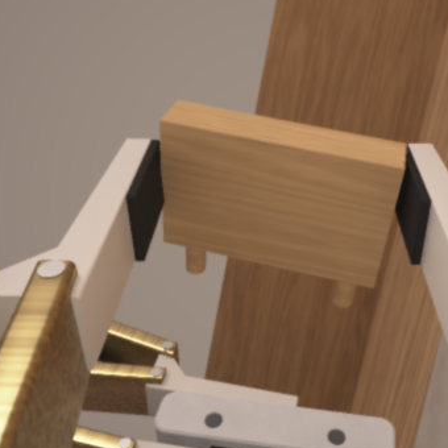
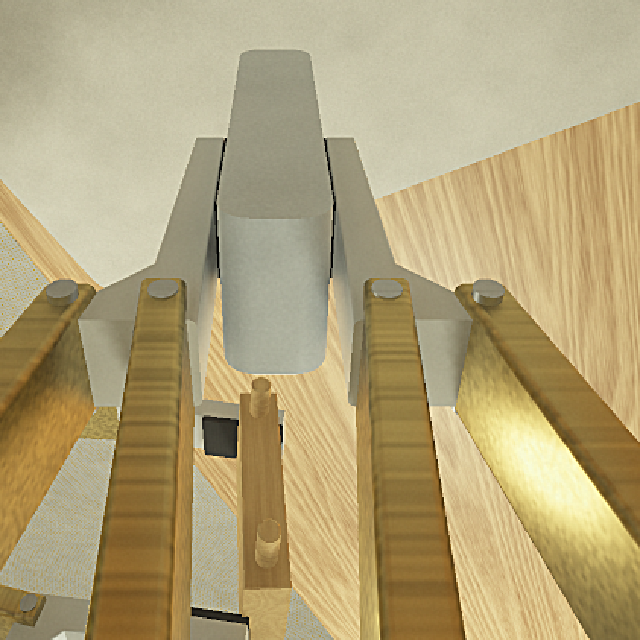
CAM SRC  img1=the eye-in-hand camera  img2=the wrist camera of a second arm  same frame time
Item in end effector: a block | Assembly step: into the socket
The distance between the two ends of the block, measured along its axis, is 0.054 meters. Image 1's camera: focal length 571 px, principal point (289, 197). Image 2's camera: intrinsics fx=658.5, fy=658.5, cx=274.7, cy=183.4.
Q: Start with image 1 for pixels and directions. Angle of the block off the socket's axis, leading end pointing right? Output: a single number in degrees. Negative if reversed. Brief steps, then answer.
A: Leading end at (267, 285)
50 mm back along its center line: (283, 143)
If it were straight, that would be at (268, 136)
The difference has a component of 15.2 px right
At about 3.89 px/mm, that's 15.2 / 3.89 = 3.9 mm
Its back end leans asin(3.9 / 50) = 4° that way, so its leading end points left
Answer: -4
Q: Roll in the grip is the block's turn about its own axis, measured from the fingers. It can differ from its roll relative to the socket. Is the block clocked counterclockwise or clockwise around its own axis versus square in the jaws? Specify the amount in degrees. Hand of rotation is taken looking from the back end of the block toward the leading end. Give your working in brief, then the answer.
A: Across its leading end, its midline runs from (186, 267) to (351, 303)
Square in the fingers, that would run from (182, 279) to (351, 291)
So it's rolled about 12° clockwise
Answer: Clockwise, 12°
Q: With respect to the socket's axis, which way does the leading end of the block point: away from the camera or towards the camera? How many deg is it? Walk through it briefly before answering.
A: Leading end at (267, 285)
50 mm back along its center line: (283, 143)
If it were straight, that would be at (268, 136)
The difference has a component of 6.4 px towards the camera
At about 1.7 px/mm, that's 6.4 / 1.7 = 3.8 mm
Its back end leans asin(3.8 / 50) = 4° that way, so its leading end points away from the camera
Answer: Away, 4°
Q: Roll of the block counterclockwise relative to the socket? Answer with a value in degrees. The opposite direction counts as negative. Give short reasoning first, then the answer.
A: Across its leading end, its midline runs from (186, 267) to (351, 303)
Matched to the socket, that would run from (185, 270) to (351, 300)
So it's rolled about 4° clockwise
Answer: -4
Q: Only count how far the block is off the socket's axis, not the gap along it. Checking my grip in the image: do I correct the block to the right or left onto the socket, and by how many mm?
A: Right, 2.6 mm
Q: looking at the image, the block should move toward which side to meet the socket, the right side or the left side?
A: the right side
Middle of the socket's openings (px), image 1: (274, 428)
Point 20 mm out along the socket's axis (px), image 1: (275, 391)
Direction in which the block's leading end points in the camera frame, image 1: [-0.10, 0.81, 0.58]
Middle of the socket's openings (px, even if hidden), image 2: (266, 238)
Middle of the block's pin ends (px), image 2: (265, 449)
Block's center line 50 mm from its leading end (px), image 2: (256, 544)
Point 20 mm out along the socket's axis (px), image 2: (267, 305)
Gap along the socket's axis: 68.6 mm
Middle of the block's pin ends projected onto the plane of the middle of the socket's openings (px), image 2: (262, 244)
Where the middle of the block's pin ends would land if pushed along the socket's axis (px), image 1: (267, 429)
